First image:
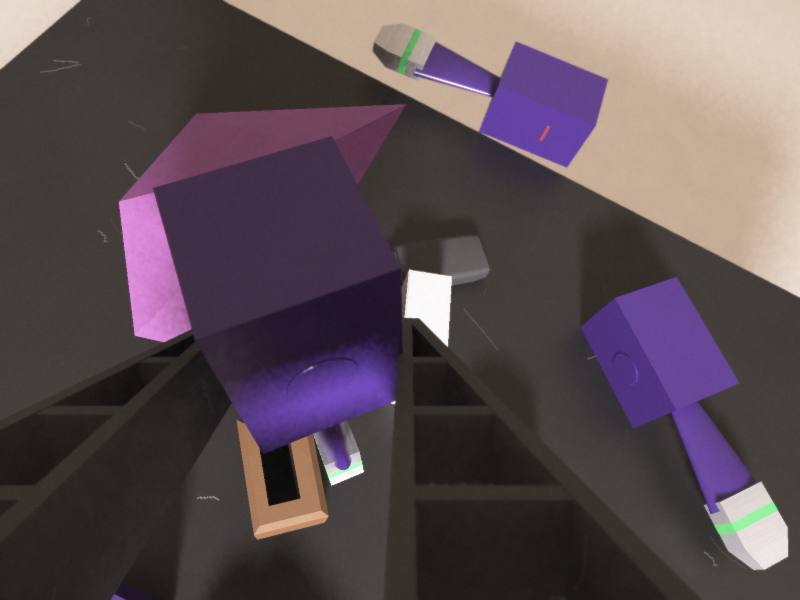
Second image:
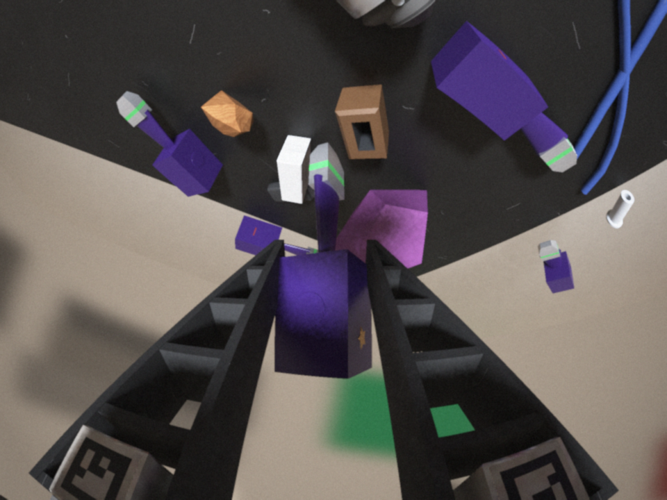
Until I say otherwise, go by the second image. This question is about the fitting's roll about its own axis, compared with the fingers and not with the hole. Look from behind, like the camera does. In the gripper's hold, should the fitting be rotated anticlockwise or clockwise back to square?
It should be rotated clockwise by 23 degrees.
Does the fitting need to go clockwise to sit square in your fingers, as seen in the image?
Yes
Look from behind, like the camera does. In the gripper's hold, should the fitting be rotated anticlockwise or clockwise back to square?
It should be rotated clockwise by 23 degrees.
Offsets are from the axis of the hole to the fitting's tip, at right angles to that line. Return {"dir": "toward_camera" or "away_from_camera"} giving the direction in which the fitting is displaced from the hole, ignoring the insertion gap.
{"dir": "away_from_camera"}
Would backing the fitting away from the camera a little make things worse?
Yes
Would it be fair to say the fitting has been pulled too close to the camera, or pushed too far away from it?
pushed
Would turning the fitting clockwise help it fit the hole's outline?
Yes.
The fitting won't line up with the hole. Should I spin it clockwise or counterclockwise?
Spin it 8° clockwise.
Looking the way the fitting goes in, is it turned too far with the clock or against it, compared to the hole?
Against it
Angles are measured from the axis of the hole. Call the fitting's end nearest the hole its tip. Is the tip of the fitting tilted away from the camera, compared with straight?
No
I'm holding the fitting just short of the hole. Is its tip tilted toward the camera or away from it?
Toward the camera.
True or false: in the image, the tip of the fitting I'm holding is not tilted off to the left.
False
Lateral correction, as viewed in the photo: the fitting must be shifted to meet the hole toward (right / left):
Right
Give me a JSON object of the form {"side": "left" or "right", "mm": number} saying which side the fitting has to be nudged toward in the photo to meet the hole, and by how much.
{"side": "right", "mm": 17}
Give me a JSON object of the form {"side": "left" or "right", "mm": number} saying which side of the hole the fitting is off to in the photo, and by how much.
{"side": "left", "mm": 17}
